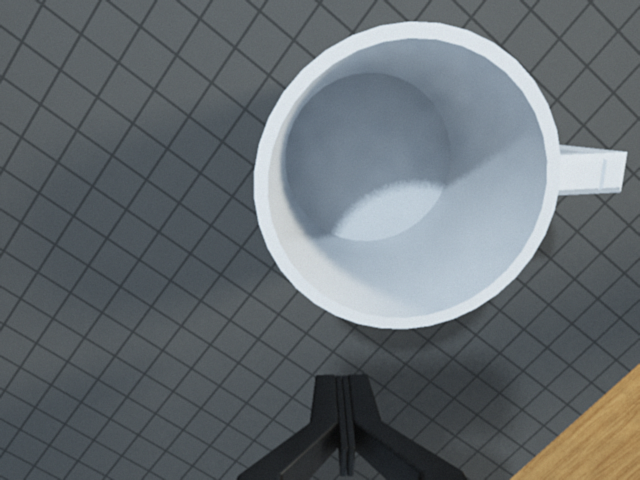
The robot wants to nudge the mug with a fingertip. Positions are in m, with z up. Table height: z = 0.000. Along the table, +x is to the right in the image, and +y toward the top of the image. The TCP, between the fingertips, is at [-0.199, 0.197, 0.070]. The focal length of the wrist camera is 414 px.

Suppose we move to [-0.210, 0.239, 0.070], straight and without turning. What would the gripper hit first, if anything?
The mug

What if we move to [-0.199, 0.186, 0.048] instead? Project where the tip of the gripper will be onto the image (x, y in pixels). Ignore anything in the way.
[337, 378]

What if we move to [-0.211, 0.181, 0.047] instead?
[306, 387]
